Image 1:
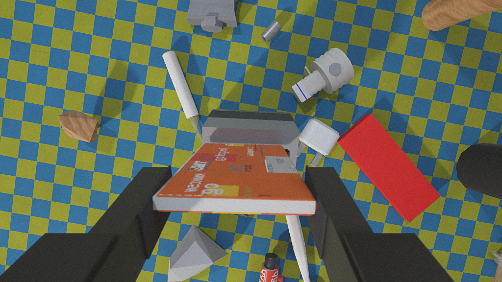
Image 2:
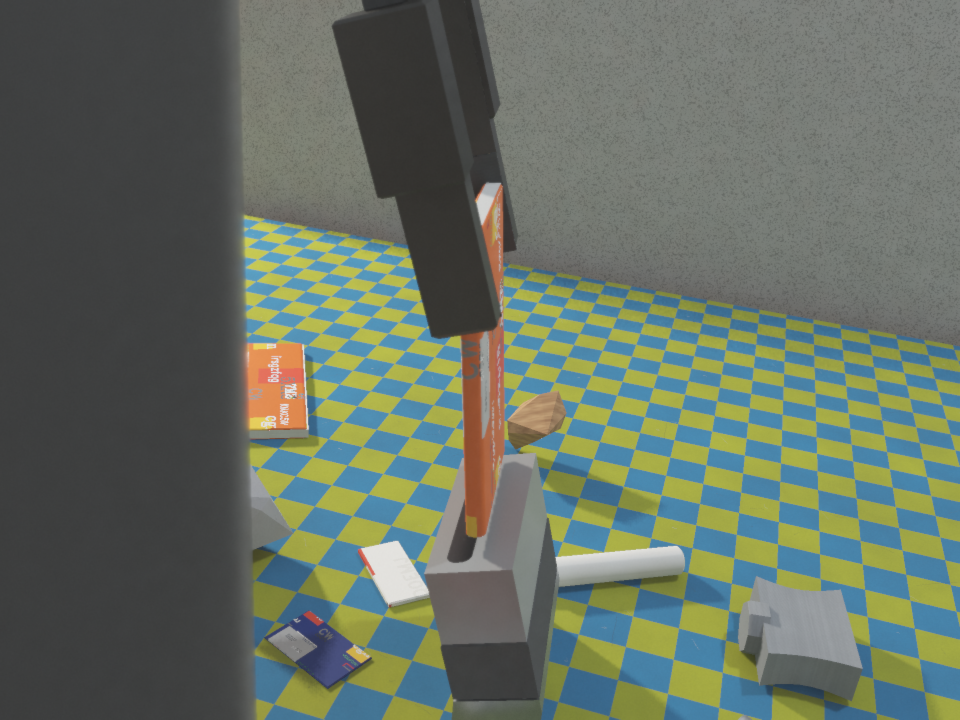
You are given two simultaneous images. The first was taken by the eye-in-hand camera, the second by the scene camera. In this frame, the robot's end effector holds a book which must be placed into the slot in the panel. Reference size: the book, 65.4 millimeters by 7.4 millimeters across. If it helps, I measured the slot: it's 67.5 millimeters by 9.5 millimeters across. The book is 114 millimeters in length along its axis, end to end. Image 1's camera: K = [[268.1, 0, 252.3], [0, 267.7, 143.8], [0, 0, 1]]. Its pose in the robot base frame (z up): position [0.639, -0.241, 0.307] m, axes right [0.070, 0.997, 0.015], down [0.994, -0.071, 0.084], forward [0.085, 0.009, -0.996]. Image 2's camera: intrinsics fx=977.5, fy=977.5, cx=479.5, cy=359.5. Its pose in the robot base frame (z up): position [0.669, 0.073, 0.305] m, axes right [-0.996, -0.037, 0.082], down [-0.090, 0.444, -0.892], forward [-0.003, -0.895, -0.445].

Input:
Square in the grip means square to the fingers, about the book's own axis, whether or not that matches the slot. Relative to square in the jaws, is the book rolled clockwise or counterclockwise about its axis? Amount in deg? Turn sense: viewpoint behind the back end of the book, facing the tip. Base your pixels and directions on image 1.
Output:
2 degrees clockwise

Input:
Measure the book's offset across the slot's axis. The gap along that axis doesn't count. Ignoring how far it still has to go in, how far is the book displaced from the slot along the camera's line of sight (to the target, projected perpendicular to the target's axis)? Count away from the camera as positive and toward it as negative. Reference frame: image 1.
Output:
-5.5 mm

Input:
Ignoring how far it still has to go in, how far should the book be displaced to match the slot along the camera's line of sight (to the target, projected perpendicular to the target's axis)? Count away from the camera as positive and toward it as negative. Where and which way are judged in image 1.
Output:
+5.5 mm

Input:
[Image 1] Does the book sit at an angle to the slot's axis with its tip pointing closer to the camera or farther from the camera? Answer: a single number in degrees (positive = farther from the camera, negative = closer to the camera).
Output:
+9

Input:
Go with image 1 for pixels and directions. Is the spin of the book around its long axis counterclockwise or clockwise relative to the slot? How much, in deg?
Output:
1 degree counterclockwise

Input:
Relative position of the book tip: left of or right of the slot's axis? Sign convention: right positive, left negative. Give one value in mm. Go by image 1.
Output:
-6.1

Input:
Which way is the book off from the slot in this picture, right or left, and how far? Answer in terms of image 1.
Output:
Left, 6.1 mm
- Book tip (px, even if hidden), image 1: (243, 148)
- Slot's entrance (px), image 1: (250, 152)
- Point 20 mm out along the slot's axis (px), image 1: (250, 162)
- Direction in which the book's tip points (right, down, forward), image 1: [-0.01, -0.18, 0.98]
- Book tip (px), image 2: (486, 488)
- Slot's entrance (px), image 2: (473, 509)
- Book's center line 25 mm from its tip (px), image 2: (485, 433)
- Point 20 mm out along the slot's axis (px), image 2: (463, 465)
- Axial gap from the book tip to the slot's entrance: 5.2 mm
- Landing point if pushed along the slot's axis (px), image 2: (489, 500)
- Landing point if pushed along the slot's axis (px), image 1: (243, 146)

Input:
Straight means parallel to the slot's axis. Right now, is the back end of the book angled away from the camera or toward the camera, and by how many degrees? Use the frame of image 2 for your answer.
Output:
Toward the camera, 2 degrees

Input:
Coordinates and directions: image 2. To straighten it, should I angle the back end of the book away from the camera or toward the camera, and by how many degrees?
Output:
Away from the camera, 2 degrees
